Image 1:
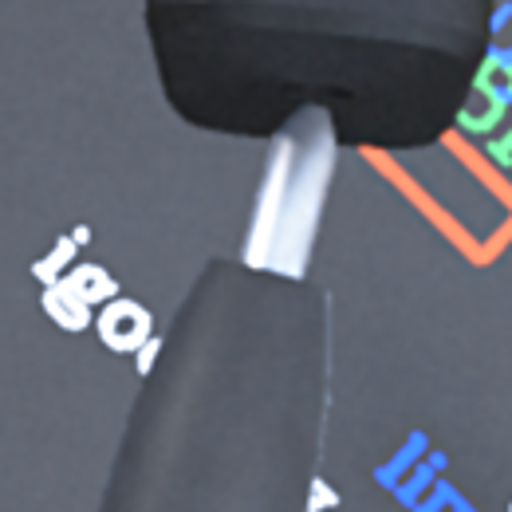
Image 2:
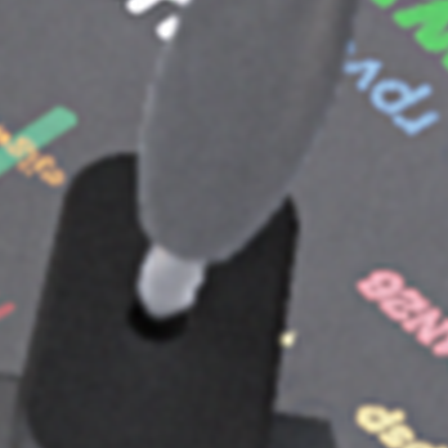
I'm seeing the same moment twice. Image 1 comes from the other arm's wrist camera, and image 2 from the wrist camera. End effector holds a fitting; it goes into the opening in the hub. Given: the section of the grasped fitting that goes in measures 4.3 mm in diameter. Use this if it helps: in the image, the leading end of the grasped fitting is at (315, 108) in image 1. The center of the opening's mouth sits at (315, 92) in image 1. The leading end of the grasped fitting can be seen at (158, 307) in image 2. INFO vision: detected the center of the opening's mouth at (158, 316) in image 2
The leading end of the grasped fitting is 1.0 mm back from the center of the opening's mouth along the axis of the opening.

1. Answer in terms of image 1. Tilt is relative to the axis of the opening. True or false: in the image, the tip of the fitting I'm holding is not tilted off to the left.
True
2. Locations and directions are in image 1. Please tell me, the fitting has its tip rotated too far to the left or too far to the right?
Too far to the right.
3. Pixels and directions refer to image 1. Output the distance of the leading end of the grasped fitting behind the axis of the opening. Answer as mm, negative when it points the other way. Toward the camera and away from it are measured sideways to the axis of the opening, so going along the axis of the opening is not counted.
0
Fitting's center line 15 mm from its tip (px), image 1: (252, 336)
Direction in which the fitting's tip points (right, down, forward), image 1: [0.27, -0.96, 0.04]
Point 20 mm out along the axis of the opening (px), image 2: (175, 148)
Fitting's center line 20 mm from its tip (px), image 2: (221, 147)
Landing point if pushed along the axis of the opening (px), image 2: (158, 315)
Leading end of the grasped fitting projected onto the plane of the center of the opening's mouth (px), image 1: (316, 93)
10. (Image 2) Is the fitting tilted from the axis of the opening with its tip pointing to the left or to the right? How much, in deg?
10 degrees left
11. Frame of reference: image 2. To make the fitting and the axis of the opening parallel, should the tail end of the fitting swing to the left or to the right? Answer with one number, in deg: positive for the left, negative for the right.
10
